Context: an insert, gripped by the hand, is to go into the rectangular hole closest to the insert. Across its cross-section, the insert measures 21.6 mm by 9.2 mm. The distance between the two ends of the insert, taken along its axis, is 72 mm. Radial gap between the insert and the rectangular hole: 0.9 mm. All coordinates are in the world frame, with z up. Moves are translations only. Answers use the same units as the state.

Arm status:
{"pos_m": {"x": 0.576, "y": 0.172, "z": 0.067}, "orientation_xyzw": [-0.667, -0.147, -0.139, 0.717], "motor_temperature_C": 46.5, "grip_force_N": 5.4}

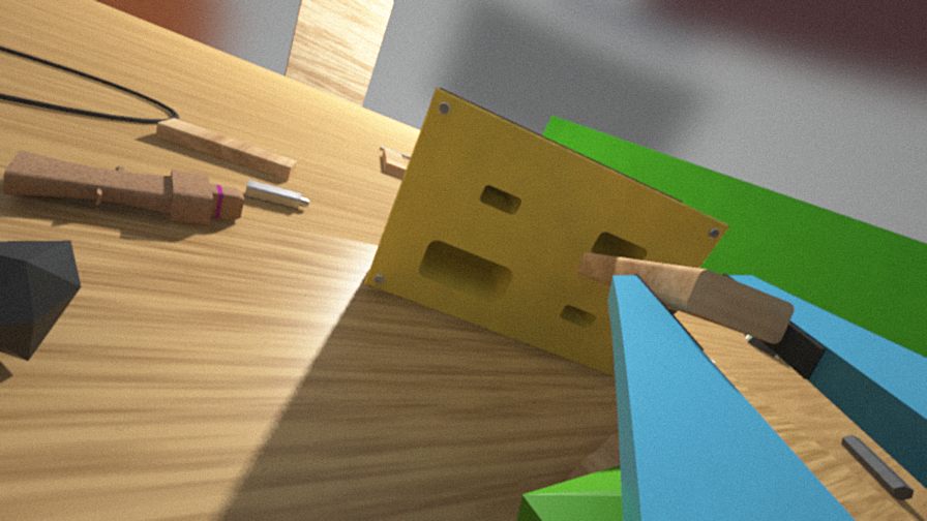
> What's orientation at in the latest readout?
[-0.667, -0.147, -0.139, 0.717]
